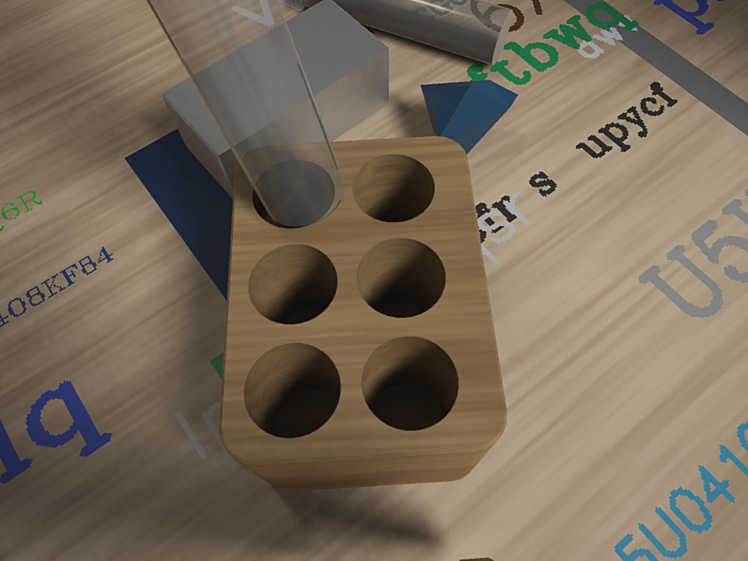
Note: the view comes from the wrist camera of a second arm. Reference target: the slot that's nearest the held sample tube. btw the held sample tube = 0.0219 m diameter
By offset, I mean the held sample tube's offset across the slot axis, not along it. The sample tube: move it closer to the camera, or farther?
Farther
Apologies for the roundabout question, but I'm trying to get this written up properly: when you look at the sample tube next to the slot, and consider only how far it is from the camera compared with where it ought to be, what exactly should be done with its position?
Move it farther from the camera
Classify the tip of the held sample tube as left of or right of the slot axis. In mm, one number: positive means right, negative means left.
3.0
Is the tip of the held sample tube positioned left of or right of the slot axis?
right
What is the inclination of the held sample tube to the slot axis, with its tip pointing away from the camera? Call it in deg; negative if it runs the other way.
-8
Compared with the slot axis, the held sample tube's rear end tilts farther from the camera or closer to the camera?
farther
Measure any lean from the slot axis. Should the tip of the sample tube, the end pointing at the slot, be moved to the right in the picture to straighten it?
No
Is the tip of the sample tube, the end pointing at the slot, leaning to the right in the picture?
Yes
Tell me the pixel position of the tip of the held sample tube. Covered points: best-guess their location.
(305, 195)
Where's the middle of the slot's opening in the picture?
(293, 193)
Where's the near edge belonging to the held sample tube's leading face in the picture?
(311, 223)
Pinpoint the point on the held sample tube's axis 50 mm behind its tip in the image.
(229, 30)
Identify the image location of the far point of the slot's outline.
(286, 160)
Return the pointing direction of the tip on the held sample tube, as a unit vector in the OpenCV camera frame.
[0.20, 0.52, 0.83]
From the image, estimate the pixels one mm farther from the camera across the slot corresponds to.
3.0
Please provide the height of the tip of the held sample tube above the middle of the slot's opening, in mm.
3.5 mm
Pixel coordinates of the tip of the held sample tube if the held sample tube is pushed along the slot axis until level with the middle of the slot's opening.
(307, 202)
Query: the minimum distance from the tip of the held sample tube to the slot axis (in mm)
5.1 mm
